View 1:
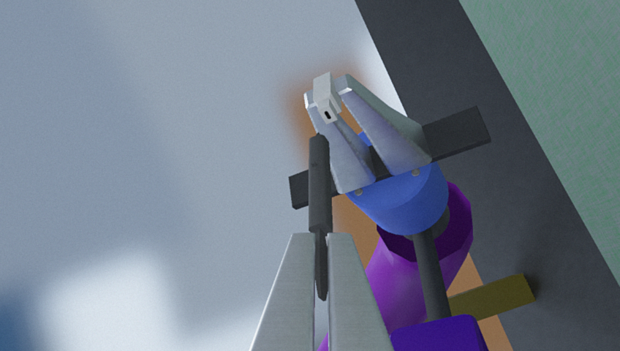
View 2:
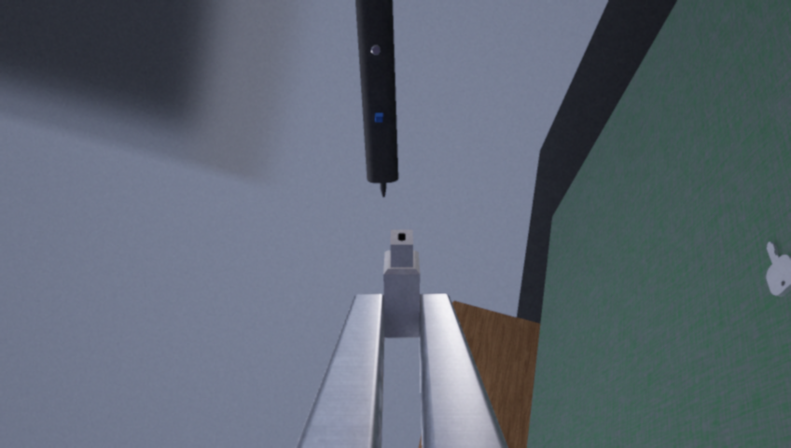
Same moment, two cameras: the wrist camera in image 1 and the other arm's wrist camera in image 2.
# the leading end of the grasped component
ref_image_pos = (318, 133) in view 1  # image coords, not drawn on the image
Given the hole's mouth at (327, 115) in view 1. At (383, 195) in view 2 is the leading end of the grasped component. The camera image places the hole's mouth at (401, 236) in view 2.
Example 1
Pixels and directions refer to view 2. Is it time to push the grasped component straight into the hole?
Not yet. Tilt the grasped component's rear end 5° away from the viewer, pivoting on its tip. Shift the grasped component 4 mm to the right. Then push it straight in.

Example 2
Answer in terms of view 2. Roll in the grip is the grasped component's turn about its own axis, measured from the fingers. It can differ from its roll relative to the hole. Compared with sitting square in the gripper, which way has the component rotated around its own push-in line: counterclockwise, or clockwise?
It has rotated counterclockwise, by 28 degrees.

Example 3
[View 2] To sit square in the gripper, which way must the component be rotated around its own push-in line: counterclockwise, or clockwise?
It must be rotated clockwise, by 28 degrees.
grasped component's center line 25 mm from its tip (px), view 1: (319, 183)
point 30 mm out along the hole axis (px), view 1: (328, 165)
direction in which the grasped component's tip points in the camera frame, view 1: [-0.01, -0.75, 0.67]
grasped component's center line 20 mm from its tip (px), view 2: (379, 103)
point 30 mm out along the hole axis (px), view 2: (401, 100)
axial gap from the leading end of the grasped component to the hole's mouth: 10 mm
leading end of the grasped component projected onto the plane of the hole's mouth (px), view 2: (384, 236)
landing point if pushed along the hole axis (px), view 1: (319, 118)

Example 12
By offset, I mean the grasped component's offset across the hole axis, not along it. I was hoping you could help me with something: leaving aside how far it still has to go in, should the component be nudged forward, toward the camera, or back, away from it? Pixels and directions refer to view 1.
forward

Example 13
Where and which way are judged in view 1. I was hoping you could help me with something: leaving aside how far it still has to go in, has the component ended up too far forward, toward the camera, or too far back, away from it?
back

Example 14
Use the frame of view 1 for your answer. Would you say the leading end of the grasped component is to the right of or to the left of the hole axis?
left

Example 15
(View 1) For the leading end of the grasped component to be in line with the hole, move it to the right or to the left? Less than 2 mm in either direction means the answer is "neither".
right
